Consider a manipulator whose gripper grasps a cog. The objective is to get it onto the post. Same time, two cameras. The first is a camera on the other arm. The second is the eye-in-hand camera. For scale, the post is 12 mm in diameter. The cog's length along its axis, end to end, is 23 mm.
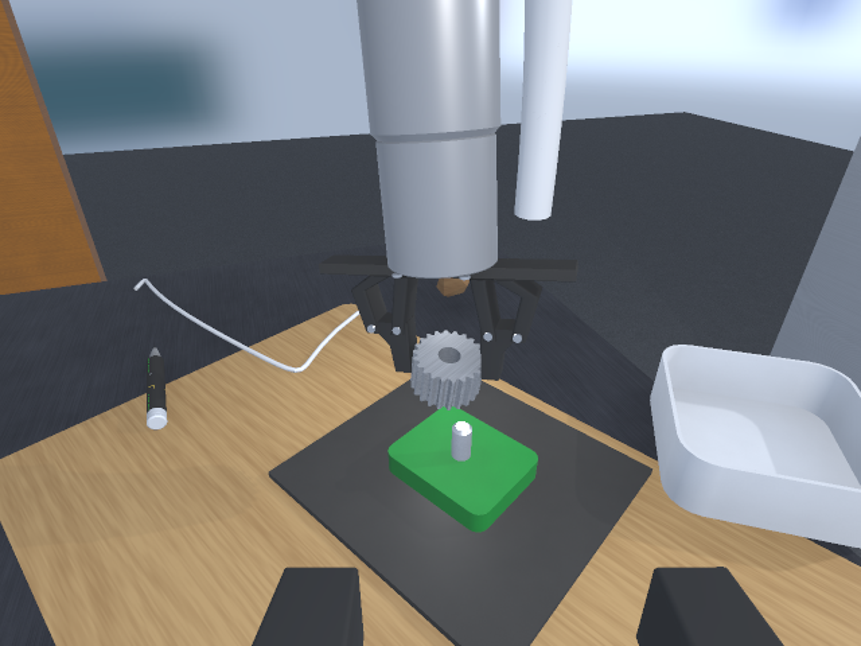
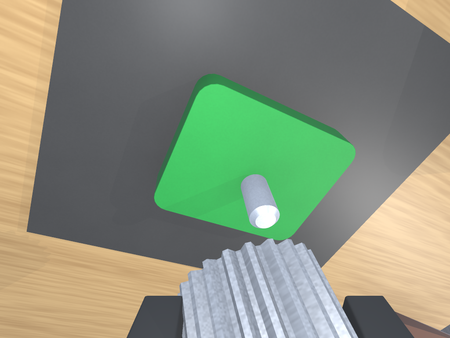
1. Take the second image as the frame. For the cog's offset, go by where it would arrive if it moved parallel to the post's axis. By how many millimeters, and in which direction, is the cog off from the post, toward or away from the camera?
6 mm toward the camera

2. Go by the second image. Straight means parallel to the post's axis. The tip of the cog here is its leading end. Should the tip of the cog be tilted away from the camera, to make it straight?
Yes

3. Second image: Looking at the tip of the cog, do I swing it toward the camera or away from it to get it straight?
Away
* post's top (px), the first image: [462, 426]
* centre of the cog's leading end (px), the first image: [445, 382]
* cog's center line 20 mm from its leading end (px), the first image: [448, 358]
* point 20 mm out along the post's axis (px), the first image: [463, 399]
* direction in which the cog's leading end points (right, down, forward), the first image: [-0.09, 0.74, 0.66]
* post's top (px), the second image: [265, 220]
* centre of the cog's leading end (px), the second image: [247, 280]
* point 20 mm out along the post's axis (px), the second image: [280, 264]
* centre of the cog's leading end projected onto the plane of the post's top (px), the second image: [234, 216]
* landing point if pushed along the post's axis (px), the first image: [444, 418]

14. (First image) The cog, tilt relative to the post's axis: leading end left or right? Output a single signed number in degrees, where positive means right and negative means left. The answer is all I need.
-5

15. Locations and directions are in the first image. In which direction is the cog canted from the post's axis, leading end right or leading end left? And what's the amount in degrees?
left, 5°

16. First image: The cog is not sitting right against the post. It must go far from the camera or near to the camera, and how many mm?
Near to the camera, by 6 mm.

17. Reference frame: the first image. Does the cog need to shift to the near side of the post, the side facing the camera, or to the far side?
near
